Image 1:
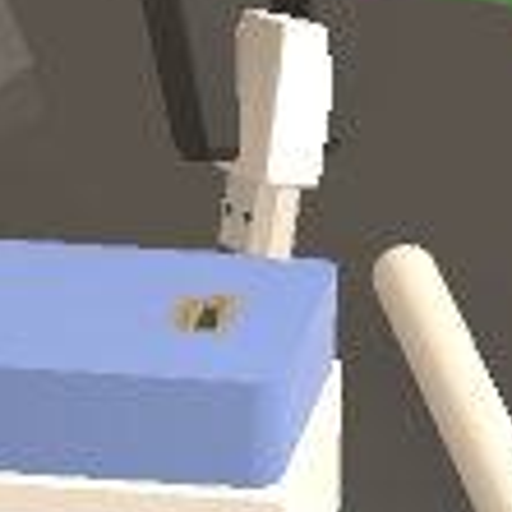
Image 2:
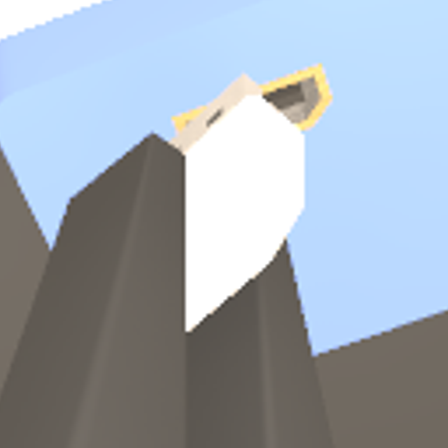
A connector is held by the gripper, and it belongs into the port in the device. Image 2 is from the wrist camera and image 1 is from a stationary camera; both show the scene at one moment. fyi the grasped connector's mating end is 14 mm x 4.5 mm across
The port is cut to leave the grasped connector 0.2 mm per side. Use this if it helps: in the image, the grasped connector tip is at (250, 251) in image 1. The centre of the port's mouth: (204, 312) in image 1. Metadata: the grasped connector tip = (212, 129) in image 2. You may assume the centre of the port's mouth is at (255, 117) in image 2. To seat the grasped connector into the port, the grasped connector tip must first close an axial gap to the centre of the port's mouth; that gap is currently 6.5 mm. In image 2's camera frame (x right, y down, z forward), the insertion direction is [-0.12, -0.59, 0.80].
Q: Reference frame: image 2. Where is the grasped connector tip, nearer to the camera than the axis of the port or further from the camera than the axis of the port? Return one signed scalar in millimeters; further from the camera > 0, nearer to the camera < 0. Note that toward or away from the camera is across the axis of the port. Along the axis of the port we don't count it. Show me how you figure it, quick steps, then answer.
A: Image 2: tip at (212, 129), port at (255, 117)
Image 1: tip at (250, 251), port at (204, 312)
Let g be the gap along the axis, d the offset away from image 2's camera, and s the offset to the right in image 2
s ≈ -4.7 mm
In image 2 it looks -0.3 mm out along the axis: 0.54 g + 0.84 d + 0.02 s = -0.3
In image 1 it looks 7.3 mm out along the axis: 0.96 g + 0.06 d - 0.27 s = 7.3
Solving: g = 6.6 mm, d = -4.5 mm
Final answer: -4.5
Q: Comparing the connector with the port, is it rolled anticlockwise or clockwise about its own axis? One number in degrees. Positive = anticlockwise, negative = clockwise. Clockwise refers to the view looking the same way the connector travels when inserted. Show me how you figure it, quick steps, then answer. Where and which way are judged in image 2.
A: Across its tip, its midline runs from (195, 115) to (228, 142)
Matched to the port, that would run from (205, 110) to (218, 147)
So it's rolled about 29° anticlockwise
Final answer: 29
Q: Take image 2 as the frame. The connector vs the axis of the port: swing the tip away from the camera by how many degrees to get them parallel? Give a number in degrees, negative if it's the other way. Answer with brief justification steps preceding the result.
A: Tip at (212, 129)
20 mm back along its center line: (202, 238)
If it were straight, that would be at (243, 243)
The difference has a component of 14.6 px nearer to the camera
At about 8.81 px/mm, that's 14.6 / 8.81 = 1.7 mm
Its back end leans asin(1.7 / 20) = 5° that way, so its tip points further from the camera
Final answer: -5
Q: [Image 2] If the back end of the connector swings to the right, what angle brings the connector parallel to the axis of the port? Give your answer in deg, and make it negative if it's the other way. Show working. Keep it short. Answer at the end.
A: Tip at (212, 129)
20 mm back along its center line: (202, 238)
If it were straight, that would be at (243, 243)
The difference has a component of 37.8 px to the left
At about 10.9 px/mm, that's 37.8 / 10.9 = 3.5 mm
Its back end leans asin(3.5 / 20) = 10° that way, so its tip points to the right
Final answer: 10
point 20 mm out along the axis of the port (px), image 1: (208, 147)
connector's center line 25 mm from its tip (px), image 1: (280, 42)
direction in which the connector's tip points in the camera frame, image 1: [-0.14, 0.99, 0.00]
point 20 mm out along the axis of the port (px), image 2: (290, 225)
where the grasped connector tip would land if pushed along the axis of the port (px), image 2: (202, 96)
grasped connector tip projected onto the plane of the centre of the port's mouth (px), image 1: (249, 304)
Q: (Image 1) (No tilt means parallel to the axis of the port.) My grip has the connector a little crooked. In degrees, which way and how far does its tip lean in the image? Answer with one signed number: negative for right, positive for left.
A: 7°
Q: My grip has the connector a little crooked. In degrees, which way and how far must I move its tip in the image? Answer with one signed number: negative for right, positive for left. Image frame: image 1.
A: -7°
